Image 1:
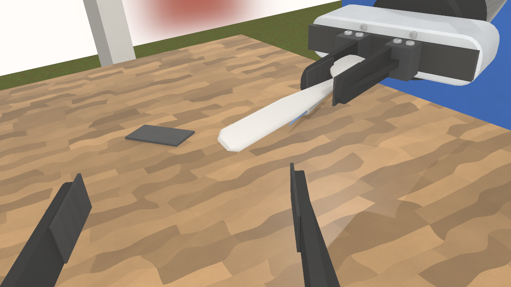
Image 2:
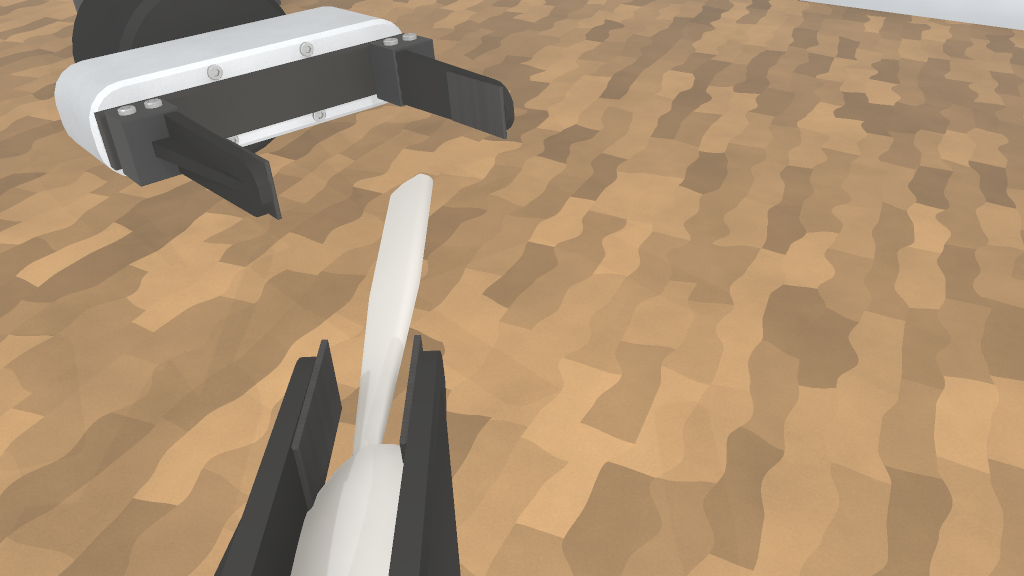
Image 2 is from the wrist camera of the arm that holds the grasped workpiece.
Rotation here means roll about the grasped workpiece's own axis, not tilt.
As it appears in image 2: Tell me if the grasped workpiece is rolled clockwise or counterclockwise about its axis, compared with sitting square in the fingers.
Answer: counterclockwise
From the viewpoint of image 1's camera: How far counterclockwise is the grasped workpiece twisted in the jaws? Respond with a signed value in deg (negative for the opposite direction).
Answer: -30
